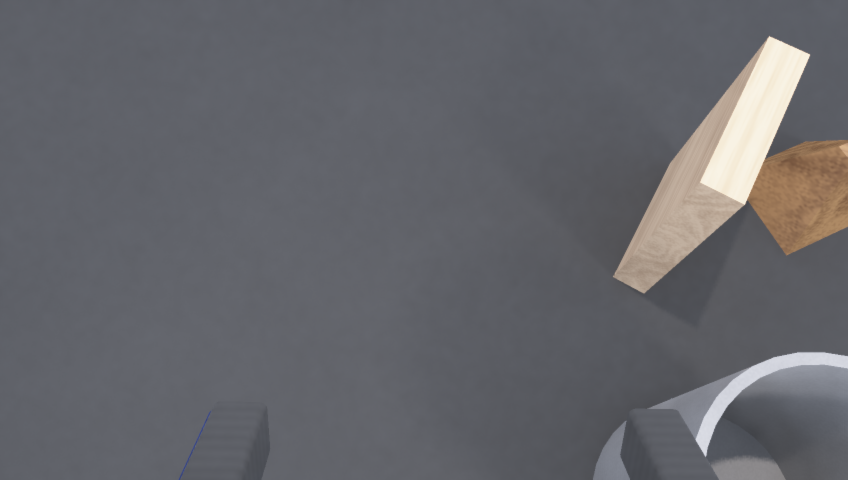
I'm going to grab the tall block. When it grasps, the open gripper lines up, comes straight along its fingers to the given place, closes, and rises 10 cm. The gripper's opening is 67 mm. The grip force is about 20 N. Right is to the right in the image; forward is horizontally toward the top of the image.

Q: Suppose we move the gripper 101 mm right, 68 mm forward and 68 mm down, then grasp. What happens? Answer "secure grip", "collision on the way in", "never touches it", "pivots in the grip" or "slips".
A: never touches it

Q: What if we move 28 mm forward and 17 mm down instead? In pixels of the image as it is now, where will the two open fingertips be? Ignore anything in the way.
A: [294, 306] and [586, 312]
